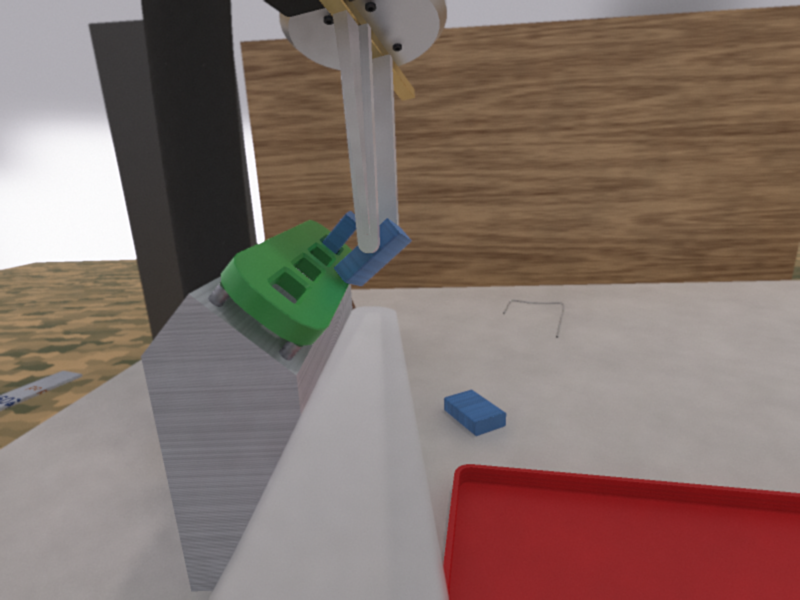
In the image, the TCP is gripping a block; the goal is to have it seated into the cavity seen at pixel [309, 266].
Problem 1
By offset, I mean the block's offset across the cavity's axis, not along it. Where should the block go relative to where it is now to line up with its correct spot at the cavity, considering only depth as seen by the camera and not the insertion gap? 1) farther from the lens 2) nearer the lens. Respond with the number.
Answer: 2
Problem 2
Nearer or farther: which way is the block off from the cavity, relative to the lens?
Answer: Farther
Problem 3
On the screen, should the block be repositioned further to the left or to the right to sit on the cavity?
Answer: It should be repositioned further to the left.
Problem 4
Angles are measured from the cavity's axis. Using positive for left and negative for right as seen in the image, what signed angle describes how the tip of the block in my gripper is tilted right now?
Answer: 7°
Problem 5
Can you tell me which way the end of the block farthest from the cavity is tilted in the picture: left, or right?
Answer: Right
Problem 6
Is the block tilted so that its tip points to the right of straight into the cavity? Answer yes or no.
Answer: no
